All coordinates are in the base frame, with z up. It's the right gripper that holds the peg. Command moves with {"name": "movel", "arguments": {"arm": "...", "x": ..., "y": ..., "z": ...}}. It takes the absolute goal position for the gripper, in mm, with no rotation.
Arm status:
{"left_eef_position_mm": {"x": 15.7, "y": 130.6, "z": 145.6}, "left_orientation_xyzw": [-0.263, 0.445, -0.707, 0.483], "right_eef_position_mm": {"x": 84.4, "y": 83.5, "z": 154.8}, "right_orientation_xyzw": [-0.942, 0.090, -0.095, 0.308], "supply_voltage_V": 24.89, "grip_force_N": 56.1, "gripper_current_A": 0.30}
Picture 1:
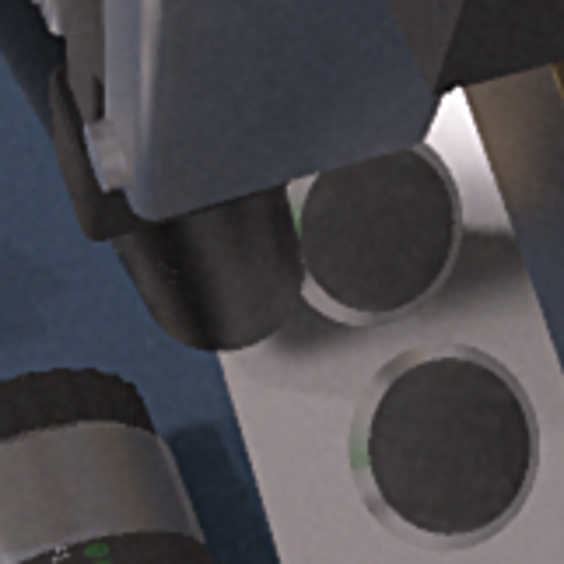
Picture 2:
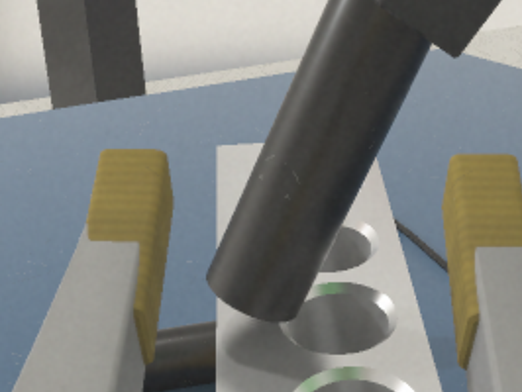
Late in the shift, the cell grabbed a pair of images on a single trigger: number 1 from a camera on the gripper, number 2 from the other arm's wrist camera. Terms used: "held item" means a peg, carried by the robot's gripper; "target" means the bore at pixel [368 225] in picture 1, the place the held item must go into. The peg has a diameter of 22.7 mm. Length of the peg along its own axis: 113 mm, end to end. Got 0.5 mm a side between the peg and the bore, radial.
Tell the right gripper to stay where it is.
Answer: {"name": "movel", "arguments": {"arm": "right", "x": 84.4, "y": 83.5, "z": 154.8}}
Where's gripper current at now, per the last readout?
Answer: 0.30 A
